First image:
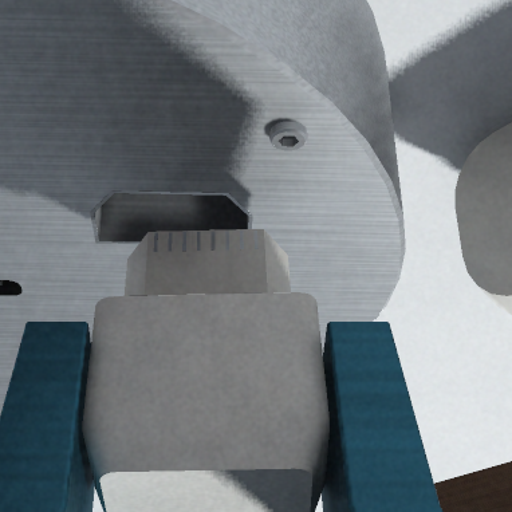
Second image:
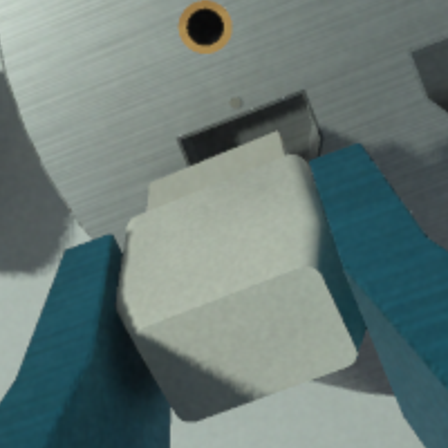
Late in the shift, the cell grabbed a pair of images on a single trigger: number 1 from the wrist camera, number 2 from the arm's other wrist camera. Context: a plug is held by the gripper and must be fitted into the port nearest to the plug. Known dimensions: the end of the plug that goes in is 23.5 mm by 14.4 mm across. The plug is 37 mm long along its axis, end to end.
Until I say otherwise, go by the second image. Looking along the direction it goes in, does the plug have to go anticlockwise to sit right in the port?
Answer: No
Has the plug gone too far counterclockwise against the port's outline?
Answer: Yes
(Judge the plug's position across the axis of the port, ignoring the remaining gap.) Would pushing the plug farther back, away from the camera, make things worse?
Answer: Yes
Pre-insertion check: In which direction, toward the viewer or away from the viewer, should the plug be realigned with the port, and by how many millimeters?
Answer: Toward the viewer, 4.0 mm
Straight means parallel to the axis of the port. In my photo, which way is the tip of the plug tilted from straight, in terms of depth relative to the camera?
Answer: Toward the camera
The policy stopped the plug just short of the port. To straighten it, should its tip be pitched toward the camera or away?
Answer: Its tip should be pitched away from the camera.
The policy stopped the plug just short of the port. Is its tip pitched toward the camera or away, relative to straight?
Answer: Its tip is pitched toward the camera.
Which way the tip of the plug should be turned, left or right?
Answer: It should be turned to the right.
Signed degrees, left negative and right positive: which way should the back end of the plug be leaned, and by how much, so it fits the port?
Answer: -3°
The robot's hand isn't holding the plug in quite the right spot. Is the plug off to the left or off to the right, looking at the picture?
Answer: It's off to the left.
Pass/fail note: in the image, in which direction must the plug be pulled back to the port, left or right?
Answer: Right
